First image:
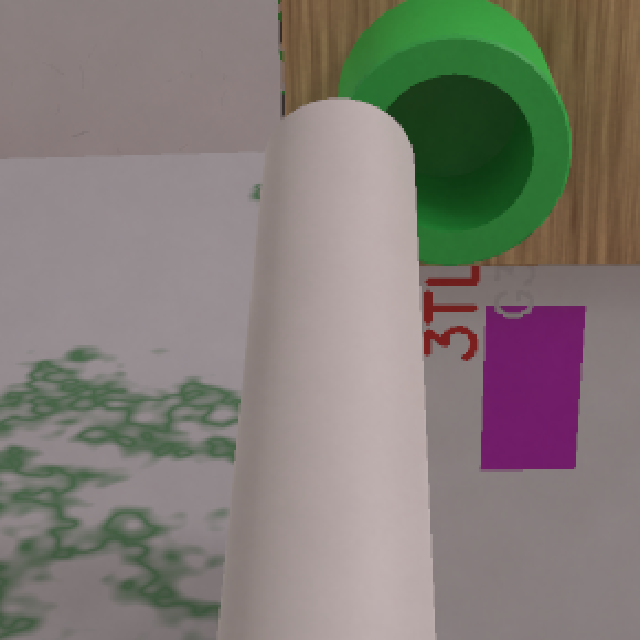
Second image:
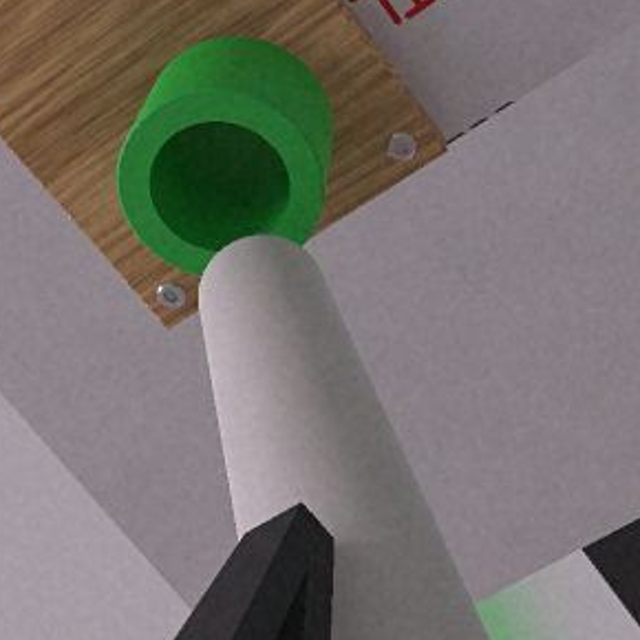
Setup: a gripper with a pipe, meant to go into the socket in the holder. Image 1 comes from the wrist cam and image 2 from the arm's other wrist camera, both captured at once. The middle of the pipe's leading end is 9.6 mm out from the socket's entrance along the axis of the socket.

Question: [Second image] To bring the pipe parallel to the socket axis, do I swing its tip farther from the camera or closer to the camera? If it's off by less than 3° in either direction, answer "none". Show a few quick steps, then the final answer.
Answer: Tip at (262,296)
50 mm back along its center line: (307,440)
If it were straight, that would be at (217,502)
The difference has a component of 73.5 px closer to the camera
At about 7.44 px/mm, that's 73.5 / 7.44 = 9.9 mm
Its back end leans asin(9.9 / 50) = 11° that way, so its tip points farther from the camera
Answer: Closer

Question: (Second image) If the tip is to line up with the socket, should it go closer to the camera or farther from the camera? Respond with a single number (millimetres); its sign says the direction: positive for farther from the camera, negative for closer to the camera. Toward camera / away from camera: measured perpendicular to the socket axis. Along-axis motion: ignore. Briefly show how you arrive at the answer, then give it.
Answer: The second image: tip at (262,296), socket at (219,188)
The first image: tip at (339,165), socket at (452,155)
Let g be the gap along the axis, d the offset away from the second image's camera, and s the offset to the right in the second image
s ≈ 10.0 mm
In the second image it looks 12.9 mm out along the axis: 0.41 g + 0.91 d - 0.05 s = 12.9
In the first image it looks -1.1 mm out along the axis: 0.3 g - 0.83 d + 0.47 s = -1.1
Solving: g = 9.5 mm, d = 10.4 mm
Answer: -10.4

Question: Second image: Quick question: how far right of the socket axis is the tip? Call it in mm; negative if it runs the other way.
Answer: 10.0

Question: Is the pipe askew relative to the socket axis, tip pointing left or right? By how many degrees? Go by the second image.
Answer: Left, 9°

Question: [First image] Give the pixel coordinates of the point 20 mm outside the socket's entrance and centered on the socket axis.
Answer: (460,207)

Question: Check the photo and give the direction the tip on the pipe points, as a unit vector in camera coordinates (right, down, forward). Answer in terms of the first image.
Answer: [0.02, -0.65, 0.76]

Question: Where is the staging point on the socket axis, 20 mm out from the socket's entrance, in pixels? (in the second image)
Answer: (200,246)

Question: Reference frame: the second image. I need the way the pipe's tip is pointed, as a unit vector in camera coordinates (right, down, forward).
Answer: [-0.18, -0.30, 0.94]

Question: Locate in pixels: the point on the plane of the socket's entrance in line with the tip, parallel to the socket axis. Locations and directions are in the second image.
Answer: (268,266)

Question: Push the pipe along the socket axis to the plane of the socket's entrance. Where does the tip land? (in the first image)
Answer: (340,142)
